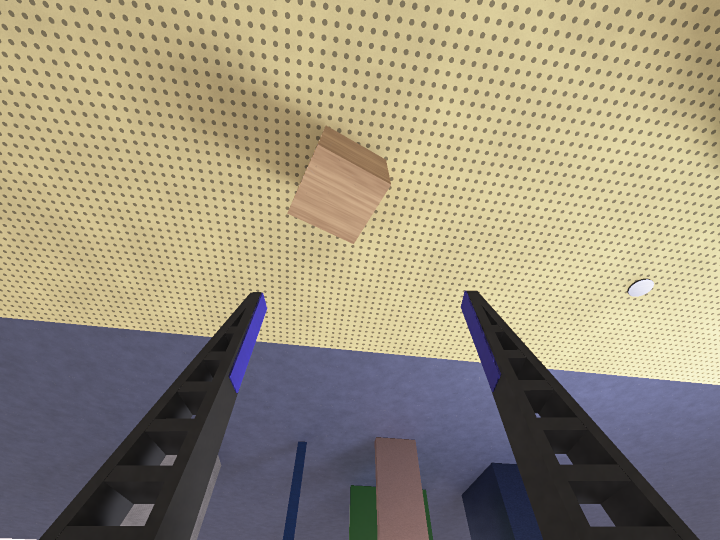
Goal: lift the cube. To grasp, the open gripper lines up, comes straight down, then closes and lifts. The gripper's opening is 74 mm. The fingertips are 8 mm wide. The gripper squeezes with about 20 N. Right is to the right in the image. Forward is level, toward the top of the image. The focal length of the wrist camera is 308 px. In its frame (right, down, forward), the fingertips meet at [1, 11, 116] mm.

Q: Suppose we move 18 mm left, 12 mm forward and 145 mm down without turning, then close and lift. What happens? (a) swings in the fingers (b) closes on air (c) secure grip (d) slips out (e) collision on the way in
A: d

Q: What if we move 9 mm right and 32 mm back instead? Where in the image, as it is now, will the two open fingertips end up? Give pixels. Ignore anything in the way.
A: [299, 354] and [468, 353]

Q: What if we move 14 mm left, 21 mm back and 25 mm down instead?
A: [257, 298] and [411, 297]
